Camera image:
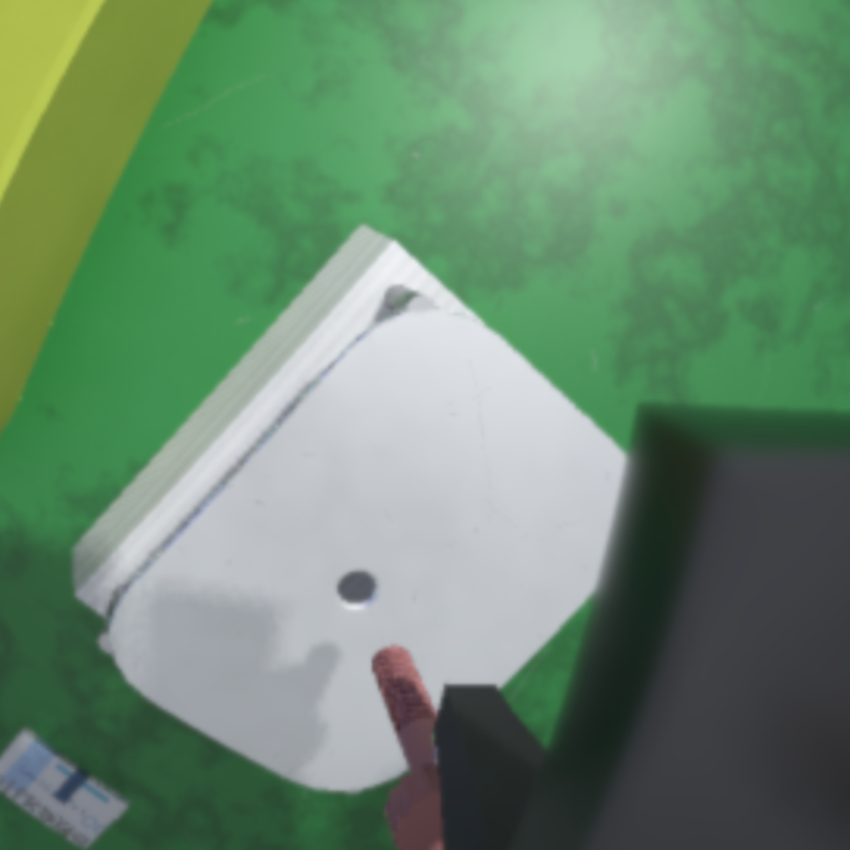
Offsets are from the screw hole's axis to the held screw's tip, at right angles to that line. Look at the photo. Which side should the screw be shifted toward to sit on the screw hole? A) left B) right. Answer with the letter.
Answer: A
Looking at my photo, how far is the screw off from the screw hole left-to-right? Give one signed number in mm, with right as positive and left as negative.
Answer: +1.1 mm
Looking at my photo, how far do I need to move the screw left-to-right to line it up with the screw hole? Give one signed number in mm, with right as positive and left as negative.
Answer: -1.1 mm
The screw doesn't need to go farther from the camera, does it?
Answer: Yes, it does.
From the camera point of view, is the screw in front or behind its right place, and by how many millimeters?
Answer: In front, 1.3 mm
